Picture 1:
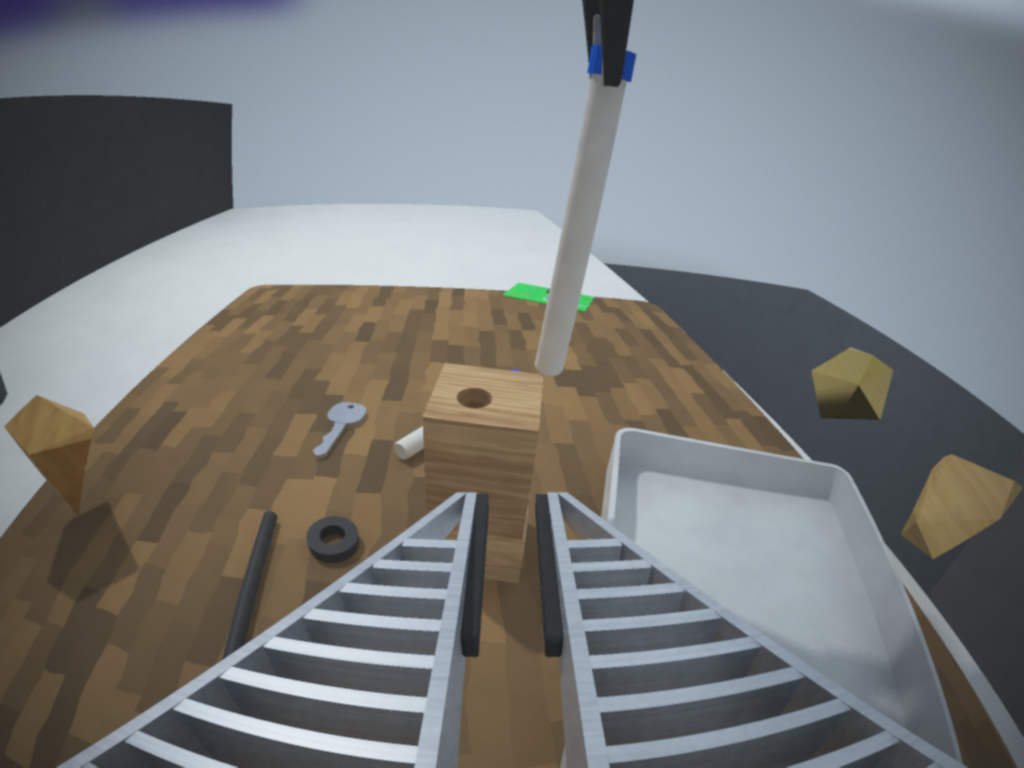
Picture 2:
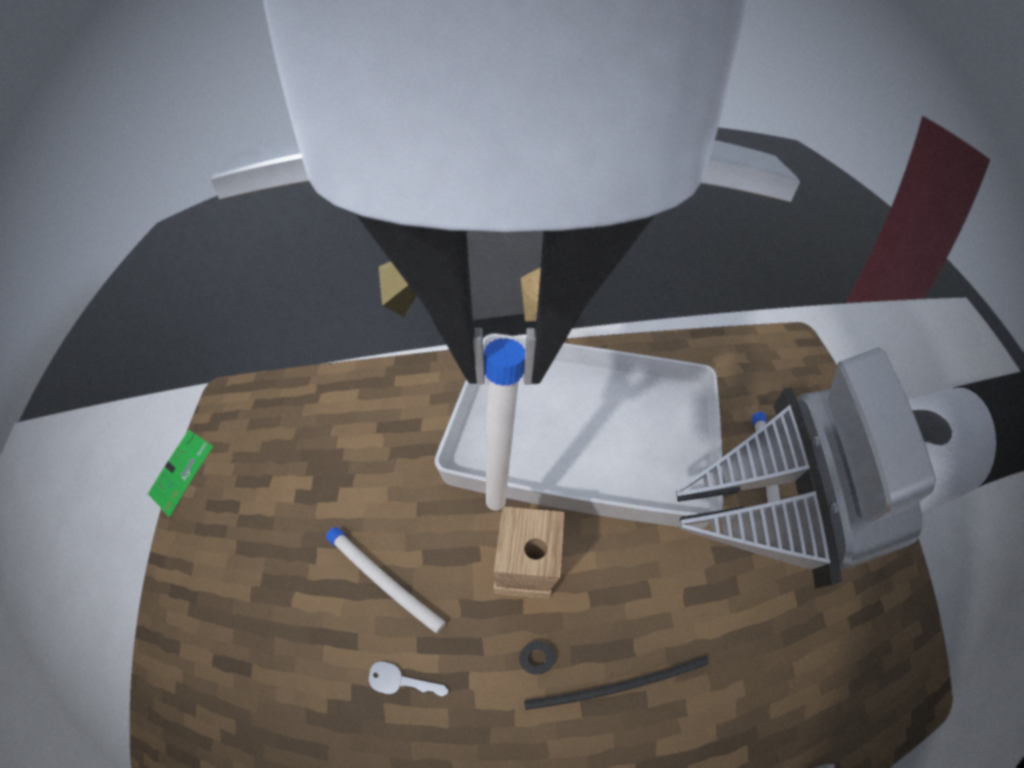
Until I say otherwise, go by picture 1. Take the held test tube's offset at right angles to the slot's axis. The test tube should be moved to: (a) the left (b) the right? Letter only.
a

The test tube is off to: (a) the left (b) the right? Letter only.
b

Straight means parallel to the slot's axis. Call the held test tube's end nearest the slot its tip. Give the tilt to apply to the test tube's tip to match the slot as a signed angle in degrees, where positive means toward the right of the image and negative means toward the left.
+4°

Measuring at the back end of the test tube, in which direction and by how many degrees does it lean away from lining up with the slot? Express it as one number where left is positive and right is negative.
-4°

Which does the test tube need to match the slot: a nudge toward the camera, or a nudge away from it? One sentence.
It needs a nudge toward the camera.

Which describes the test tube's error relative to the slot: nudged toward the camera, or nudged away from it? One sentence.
It's nudged away from the camera.

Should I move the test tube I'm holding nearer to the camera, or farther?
I should move it nearer.

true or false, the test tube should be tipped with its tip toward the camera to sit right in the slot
true
